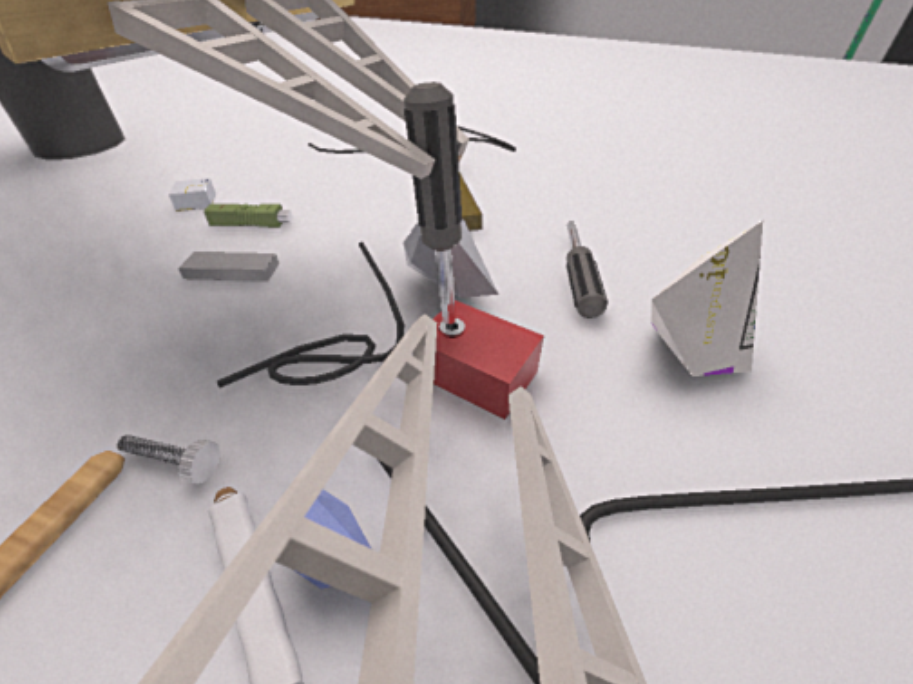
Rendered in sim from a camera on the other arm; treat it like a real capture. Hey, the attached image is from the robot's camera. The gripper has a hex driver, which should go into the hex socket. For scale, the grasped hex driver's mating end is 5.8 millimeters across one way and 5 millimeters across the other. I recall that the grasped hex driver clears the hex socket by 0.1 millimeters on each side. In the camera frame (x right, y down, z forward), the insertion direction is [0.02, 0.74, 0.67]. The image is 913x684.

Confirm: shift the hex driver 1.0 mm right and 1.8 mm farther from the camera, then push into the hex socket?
Not yet. Swing the hex driver's rear end 4 degrees right and 3 degrees closer to the camera, pivoting on its tip. Then make that move, and guide it straight in.
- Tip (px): (449, 320)
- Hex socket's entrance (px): (452, 326)
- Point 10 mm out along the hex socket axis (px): (452, 307)
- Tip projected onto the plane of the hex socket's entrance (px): (449, 329)
